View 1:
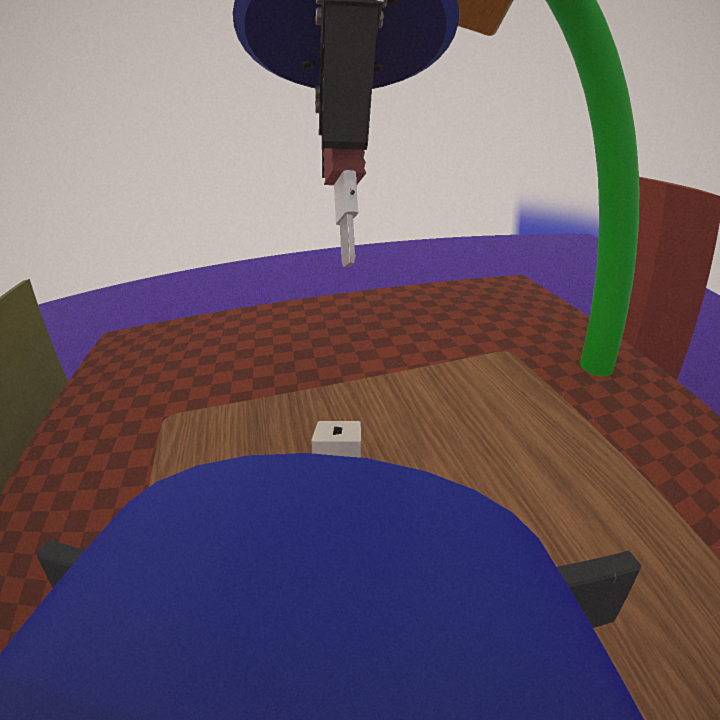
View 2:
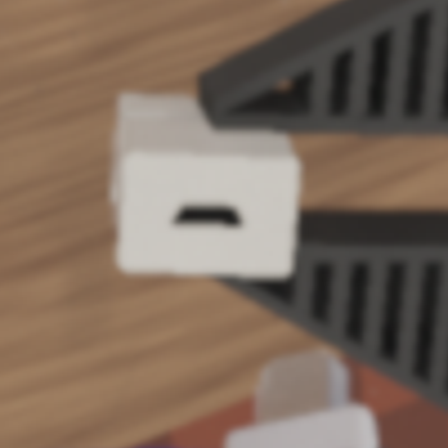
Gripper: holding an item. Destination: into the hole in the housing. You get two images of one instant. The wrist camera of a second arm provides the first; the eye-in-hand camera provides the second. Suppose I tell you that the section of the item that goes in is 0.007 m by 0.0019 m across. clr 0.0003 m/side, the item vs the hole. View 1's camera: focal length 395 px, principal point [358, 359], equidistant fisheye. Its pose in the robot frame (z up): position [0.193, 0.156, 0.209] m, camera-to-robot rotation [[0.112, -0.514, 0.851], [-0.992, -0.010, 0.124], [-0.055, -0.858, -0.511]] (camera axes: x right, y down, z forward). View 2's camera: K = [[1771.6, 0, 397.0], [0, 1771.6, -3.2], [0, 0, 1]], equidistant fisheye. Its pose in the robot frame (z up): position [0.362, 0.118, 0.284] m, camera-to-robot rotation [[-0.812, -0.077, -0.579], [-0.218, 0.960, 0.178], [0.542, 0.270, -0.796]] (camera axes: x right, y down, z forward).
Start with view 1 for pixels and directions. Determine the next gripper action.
Swing the item's back end 3 degrees right and 8 degrees towards the camera, pivoting on its leading end. Turn it 19 degrees clockwise, as seen from its back end. Move the item 3.2 mm left and 3.3 mm away from the camera. Then push it straight in.
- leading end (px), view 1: [349, 264]
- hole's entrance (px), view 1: [337, 430]
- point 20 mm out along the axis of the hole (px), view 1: [336, 358]
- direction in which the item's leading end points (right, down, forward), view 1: [0.06, 1.00, 0.01]
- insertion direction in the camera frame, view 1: [0.00, 0.99, 0.14]
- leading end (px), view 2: [299, 361]
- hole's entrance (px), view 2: [208, 215]
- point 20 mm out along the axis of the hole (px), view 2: [227, 287]
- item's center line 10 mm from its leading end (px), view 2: [299, 423]
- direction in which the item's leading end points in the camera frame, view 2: [-0.05, -0.26, 0.96]
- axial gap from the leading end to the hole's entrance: 44.1 mm
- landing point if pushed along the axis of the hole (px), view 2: [241, 185]
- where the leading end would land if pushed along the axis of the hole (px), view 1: [349, 434]
